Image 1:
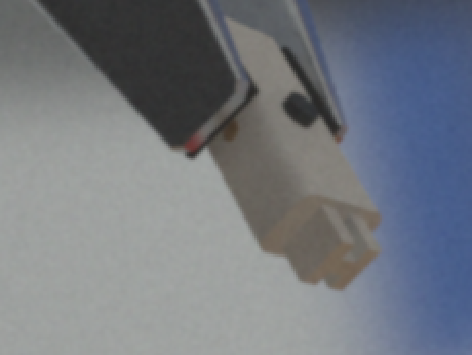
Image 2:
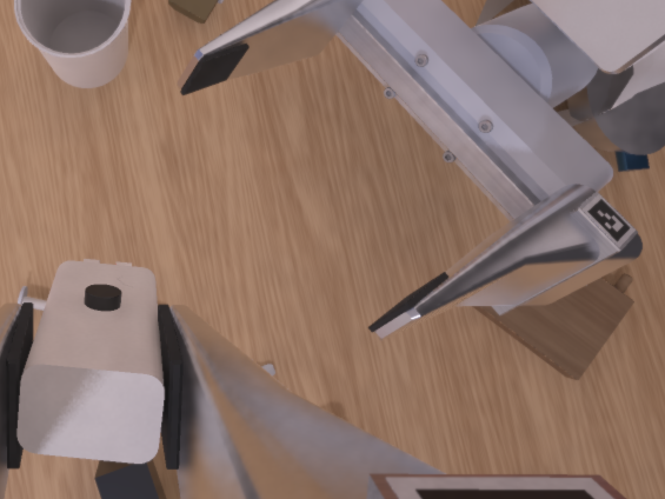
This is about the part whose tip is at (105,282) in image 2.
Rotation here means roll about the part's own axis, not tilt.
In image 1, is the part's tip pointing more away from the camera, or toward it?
Toward
